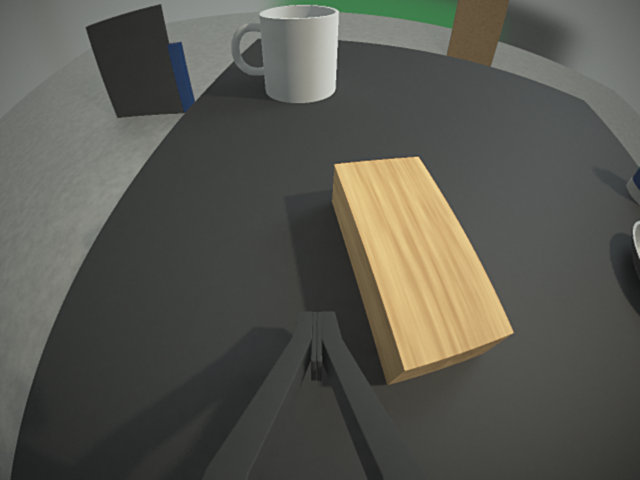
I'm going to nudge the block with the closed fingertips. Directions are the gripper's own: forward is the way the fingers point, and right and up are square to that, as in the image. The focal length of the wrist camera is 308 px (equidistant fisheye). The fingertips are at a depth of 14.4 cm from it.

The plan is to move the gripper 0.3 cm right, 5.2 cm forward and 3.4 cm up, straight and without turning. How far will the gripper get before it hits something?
All the way

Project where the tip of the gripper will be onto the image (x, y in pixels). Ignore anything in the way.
[322, 223]
